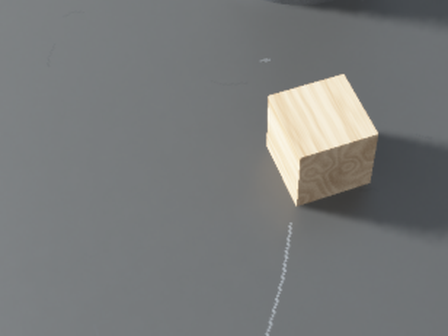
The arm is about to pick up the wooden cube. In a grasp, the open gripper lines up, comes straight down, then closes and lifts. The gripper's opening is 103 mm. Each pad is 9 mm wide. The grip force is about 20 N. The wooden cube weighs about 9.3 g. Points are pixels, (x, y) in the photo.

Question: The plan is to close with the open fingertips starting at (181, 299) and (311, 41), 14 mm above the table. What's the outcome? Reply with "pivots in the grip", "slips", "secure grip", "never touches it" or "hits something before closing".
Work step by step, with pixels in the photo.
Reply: Way in: clear.
The fingers overlap it by 11 mm from their tips.
They meet a corner or a slope.
That's too steep for friction to hold.
Answer: slips
